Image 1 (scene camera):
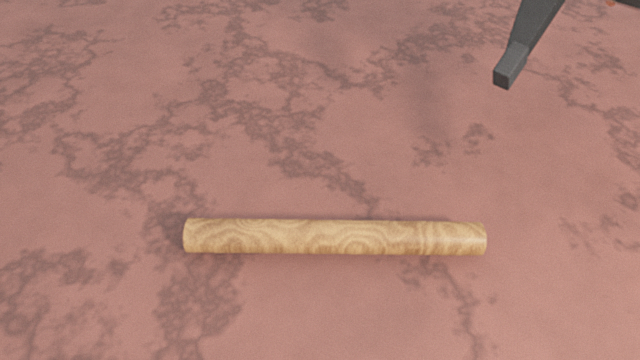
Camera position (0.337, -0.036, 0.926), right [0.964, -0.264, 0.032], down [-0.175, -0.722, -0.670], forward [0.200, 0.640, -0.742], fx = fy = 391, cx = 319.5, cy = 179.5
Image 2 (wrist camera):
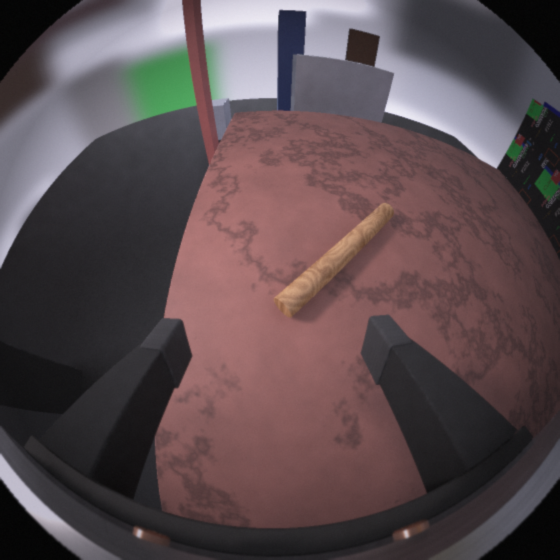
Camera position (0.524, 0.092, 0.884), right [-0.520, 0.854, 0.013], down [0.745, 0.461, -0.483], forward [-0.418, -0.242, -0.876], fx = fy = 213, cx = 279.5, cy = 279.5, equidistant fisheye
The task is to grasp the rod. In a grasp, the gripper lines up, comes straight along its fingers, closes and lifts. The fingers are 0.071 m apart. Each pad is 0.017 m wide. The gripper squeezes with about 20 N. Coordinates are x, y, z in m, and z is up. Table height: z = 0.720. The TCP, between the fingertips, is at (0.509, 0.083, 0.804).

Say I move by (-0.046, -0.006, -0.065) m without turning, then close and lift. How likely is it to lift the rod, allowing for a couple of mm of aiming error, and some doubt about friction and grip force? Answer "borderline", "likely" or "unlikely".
unlikely

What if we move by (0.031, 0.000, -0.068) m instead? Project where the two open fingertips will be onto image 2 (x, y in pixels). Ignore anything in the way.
(201, 395) and (306, 397)

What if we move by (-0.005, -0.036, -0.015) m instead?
(159, 299) and (291, 299)

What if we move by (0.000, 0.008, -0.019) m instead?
(216, 358) and (363, 353)

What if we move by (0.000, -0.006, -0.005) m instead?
(183, 334) and (348, 332)

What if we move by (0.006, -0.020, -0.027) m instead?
(175, 339) and (306, 341)

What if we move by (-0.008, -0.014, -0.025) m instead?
(195, 324) and (329, 323)

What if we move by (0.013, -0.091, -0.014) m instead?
(98, 277) and (186, 274)
